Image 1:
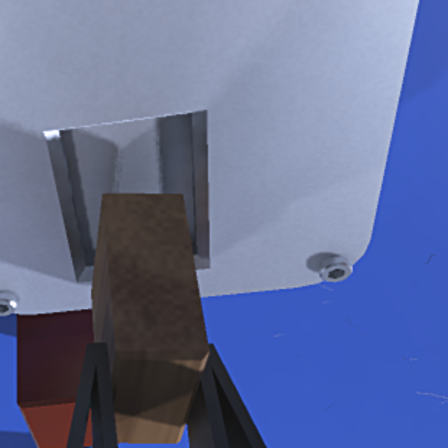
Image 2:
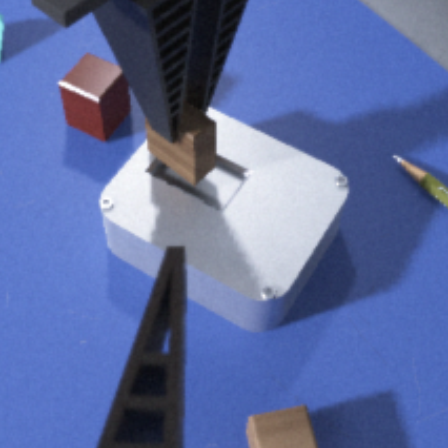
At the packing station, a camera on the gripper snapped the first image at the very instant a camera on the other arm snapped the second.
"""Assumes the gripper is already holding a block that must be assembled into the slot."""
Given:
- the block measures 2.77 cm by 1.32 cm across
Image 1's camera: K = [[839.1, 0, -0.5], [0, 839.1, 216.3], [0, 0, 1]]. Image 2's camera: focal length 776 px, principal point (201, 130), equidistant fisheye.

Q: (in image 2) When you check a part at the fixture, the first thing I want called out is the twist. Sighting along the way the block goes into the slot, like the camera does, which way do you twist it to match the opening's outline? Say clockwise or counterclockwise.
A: counterclockwise
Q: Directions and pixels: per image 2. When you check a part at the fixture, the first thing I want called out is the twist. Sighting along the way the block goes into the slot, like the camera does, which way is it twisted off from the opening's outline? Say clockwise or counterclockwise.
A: clockwise
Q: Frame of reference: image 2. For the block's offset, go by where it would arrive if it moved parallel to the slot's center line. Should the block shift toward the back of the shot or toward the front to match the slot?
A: Toward the front
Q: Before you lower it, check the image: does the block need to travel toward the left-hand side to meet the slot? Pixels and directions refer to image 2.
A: No
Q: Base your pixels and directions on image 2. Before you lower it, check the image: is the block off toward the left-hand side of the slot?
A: Yes
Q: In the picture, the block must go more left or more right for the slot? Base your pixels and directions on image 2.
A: More right
